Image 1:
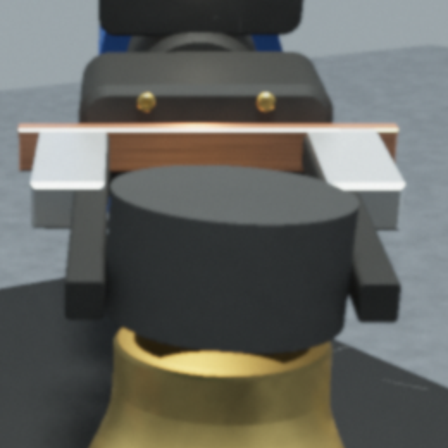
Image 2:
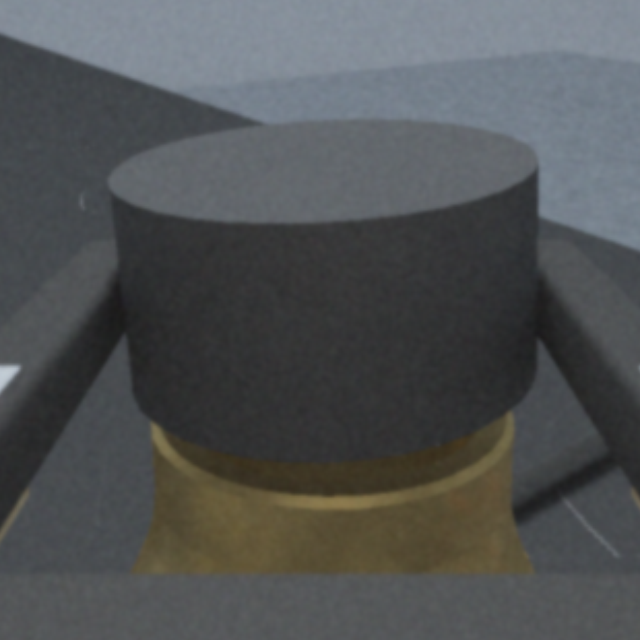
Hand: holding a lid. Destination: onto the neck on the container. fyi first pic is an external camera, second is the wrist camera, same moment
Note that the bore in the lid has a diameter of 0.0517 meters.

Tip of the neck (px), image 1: [221, 338]
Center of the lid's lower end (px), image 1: [222, 313]
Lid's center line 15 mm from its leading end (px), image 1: [227, 250]
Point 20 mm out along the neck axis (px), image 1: [225, 255]
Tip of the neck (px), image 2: [332, 405]
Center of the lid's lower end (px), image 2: [333, 364]
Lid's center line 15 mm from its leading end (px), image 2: [328, 260]
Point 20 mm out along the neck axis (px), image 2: [332, 269]
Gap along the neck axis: 6 mm
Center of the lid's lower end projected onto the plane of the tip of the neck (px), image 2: [333, 405]
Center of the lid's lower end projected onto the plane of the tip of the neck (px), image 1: [221, 339]
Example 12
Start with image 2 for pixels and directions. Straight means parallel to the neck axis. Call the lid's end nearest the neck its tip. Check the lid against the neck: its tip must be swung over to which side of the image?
Left
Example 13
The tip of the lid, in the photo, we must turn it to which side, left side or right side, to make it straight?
left
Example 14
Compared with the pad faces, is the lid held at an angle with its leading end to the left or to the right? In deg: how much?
3° right
